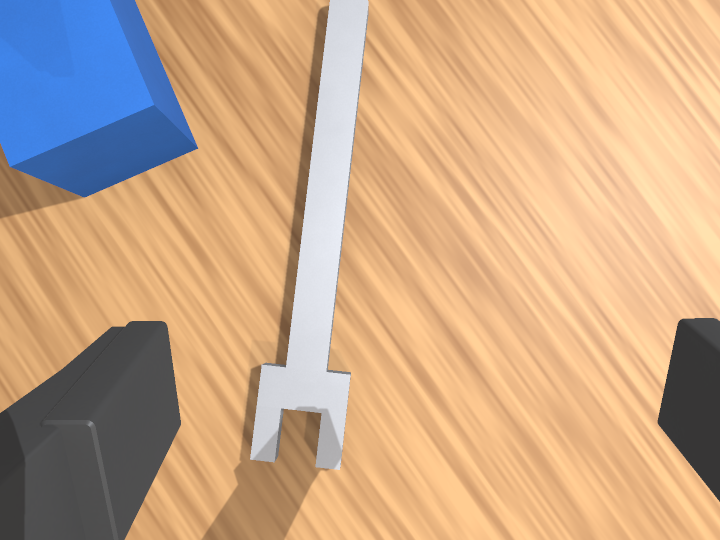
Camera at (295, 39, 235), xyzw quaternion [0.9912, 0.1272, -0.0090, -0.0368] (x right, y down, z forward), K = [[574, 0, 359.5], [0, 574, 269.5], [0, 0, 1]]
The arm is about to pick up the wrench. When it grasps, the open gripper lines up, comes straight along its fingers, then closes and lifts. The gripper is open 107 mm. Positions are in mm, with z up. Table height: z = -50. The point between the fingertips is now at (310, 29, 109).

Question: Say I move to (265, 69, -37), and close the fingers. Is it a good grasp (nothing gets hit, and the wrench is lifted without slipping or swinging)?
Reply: Yes
